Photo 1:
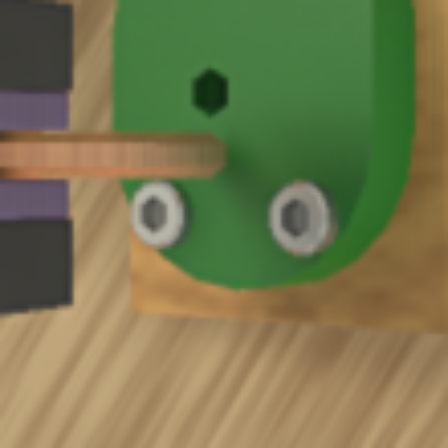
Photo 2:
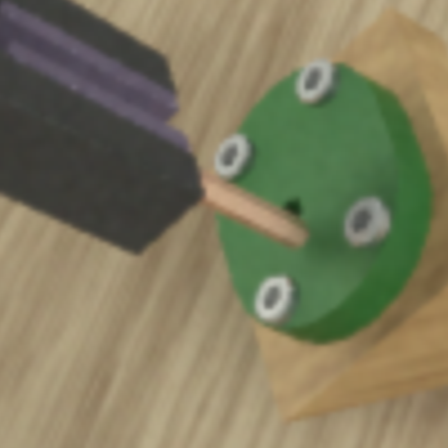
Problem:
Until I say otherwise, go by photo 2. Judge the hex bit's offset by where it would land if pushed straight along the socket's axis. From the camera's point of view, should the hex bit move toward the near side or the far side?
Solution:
Toward the far side.

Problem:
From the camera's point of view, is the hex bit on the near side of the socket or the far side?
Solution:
The near side.

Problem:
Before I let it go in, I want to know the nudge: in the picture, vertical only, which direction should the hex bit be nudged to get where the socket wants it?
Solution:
Up
